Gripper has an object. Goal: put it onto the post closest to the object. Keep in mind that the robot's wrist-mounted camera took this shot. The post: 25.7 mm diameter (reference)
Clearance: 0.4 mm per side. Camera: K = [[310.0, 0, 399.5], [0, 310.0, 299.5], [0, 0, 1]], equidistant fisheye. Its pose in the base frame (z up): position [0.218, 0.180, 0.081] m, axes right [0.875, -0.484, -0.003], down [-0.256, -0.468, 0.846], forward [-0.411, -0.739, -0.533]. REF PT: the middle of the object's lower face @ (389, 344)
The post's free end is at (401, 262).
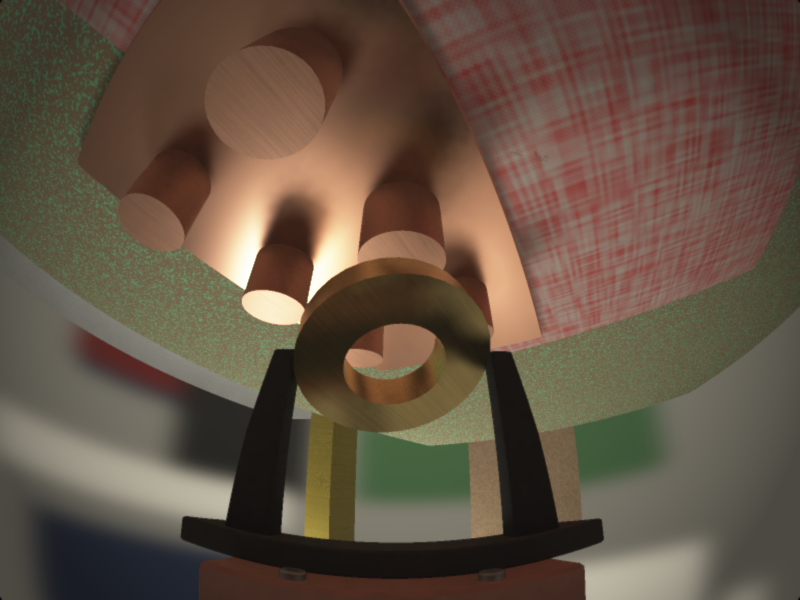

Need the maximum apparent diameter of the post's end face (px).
89
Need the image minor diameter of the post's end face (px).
56
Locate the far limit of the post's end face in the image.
(400, 287)
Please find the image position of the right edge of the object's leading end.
(474, 336)
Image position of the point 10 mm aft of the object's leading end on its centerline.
(395, 366)
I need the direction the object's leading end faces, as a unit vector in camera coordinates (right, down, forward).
[-0.17, -0.45, 0.88]
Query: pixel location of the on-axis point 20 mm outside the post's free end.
(401, 323)
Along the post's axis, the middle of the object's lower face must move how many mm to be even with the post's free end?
21 mm
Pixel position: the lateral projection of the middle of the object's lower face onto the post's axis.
(401, 327)
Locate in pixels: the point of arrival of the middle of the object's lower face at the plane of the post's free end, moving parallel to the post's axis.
(391, 283)
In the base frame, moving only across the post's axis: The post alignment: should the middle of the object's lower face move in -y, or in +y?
+y
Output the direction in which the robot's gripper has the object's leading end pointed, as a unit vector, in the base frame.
[-0.39, -0.36, -0.85]
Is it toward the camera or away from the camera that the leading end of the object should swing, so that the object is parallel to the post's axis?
Toward
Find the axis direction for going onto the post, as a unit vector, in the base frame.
[0.00, 0.00, -1.00]
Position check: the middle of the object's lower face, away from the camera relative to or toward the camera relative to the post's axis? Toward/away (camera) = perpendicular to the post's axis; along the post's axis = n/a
Away
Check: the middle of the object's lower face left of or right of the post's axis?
Left
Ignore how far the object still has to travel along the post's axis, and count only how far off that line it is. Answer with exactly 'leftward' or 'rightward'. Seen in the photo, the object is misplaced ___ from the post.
leftward
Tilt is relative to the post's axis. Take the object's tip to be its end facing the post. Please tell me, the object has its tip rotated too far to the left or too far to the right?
Too far to the left.
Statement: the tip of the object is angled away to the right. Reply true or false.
false
